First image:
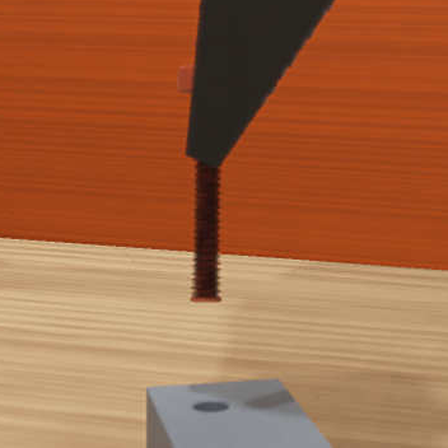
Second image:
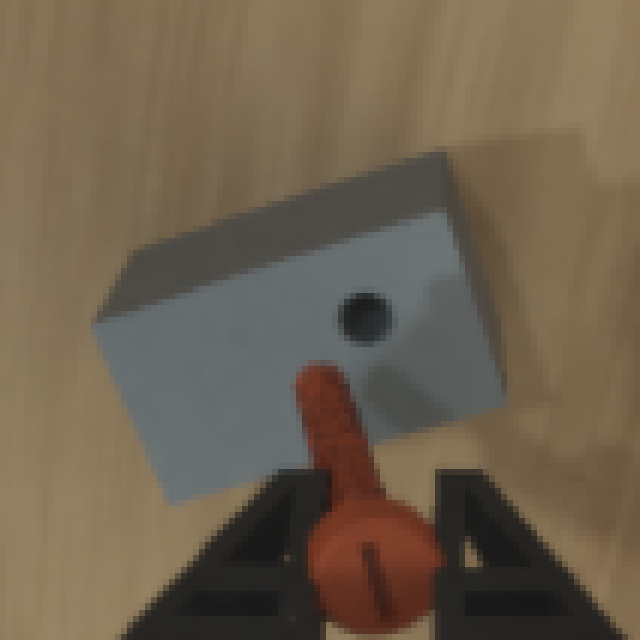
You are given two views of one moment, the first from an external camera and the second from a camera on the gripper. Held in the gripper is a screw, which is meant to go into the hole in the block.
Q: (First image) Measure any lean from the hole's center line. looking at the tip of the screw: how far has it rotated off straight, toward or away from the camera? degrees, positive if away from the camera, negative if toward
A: -10.9°
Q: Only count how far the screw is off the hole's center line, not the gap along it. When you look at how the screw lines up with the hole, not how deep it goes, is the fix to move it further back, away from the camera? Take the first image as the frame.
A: Yes
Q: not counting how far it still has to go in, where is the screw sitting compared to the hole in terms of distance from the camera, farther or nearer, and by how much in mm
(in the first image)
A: nearer, 3 mm
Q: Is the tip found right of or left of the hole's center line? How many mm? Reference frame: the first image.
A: Left, 1 mm
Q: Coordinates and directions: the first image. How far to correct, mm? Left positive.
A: -1 mm
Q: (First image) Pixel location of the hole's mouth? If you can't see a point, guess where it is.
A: (211, 405)
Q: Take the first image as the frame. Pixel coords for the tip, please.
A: (205, 301)
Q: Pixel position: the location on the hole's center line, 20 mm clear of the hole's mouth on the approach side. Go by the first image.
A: (211, 277)
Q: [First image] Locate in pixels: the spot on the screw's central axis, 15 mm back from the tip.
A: (207, 200)
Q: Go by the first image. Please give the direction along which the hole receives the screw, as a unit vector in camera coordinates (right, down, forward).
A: [-0.01, 0.99, 0.11]
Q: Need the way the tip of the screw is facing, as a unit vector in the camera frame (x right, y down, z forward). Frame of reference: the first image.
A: [-0.01, 1.00, -0.08]
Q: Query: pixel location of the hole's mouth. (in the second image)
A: (366, 319)
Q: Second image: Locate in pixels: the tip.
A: (320, 385)
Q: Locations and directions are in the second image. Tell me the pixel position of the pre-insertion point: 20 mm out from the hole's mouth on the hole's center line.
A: (355, 402)
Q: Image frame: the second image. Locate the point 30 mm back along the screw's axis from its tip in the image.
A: (368, 546)
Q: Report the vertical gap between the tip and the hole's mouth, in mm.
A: 17 mm
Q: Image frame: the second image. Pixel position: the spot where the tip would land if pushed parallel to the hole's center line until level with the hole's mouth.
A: (333, 315)
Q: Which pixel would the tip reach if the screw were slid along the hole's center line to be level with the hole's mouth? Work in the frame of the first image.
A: (205, 412)
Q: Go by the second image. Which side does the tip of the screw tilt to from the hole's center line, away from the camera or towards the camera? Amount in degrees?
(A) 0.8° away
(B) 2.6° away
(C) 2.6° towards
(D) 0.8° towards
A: B
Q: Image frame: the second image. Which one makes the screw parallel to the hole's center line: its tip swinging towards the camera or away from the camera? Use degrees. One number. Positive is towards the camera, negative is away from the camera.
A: 2.6
